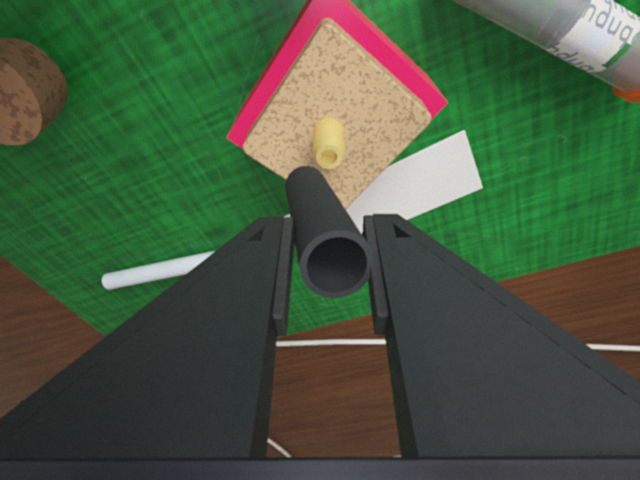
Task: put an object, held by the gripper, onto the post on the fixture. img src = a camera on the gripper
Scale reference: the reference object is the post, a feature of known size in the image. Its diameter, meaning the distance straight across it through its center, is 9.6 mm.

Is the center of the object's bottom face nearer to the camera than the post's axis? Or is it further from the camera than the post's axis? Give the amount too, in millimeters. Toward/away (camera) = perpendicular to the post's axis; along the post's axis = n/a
8 mm further
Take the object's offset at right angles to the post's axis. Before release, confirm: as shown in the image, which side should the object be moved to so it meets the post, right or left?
Right
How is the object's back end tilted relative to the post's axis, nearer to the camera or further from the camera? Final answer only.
Nearer
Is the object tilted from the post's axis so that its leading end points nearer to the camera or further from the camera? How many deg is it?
17.1° further
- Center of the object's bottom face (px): (305,186)
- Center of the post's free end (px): (329,157)
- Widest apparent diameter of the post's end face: 26 px
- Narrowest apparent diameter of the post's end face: 24 px
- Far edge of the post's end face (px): (328,168)
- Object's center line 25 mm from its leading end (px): (315,211)
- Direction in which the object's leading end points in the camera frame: [-0.12, -0.40, 0.91]
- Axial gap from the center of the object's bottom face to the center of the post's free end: 2 mm
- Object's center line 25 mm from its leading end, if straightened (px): (302,238)
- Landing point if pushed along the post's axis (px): (305,182)
